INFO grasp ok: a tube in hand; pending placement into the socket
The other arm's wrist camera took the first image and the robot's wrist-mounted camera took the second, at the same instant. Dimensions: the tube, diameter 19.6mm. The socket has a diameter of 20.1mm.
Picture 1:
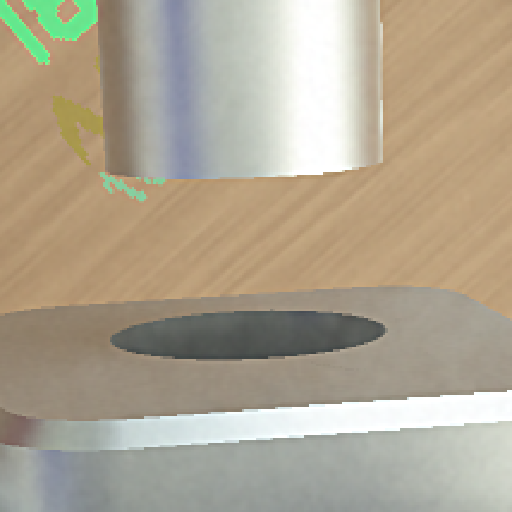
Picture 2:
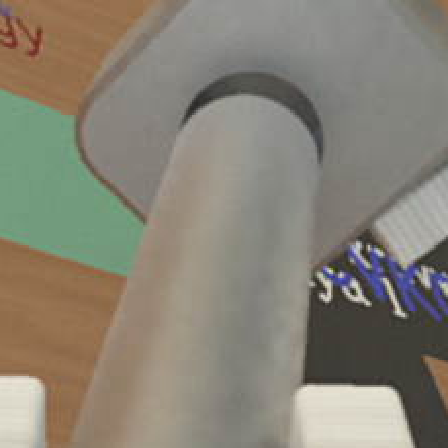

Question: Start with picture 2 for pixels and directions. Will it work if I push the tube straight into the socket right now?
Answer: Yes. It's lined up and straight, so push it straight in.
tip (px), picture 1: [244, 164]
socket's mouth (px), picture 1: [248, 333]
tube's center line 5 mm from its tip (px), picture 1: [241, 91]
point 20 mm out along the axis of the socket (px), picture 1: [237, 47]
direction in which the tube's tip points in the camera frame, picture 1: [0.04, 0.95, 0.30]
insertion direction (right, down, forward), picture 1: [0.04, 0.95, 0.30]
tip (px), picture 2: [244, 169]
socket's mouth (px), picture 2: [251, 144]
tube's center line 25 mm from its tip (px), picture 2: [231, 233]
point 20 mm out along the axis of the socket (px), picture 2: [241, 189]
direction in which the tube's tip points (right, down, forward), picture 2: [0.09, -0.49, 0.87]
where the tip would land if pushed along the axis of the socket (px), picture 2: [250, 143]
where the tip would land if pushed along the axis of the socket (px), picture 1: [250, 333]
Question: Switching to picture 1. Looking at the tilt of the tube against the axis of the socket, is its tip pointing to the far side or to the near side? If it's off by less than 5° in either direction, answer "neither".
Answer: neither
